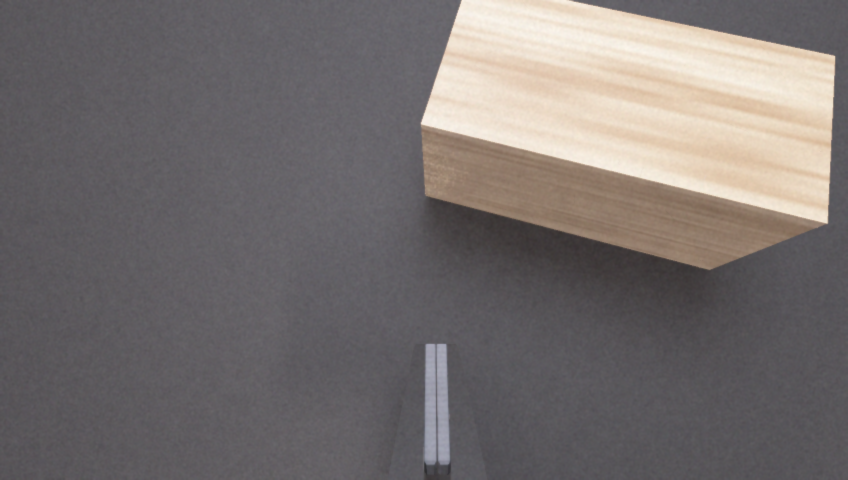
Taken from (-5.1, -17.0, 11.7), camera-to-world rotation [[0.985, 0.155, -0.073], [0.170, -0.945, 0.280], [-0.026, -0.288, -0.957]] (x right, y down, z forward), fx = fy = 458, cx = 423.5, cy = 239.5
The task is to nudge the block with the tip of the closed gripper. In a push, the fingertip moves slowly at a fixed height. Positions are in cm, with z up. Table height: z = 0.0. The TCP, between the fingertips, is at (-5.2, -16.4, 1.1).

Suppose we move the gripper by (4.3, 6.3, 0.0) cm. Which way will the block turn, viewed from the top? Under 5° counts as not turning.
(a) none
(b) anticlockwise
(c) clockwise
b

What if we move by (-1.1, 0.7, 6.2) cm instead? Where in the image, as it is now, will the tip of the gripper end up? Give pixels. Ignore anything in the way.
(343, 224)

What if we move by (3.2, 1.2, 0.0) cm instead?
(582, 321)
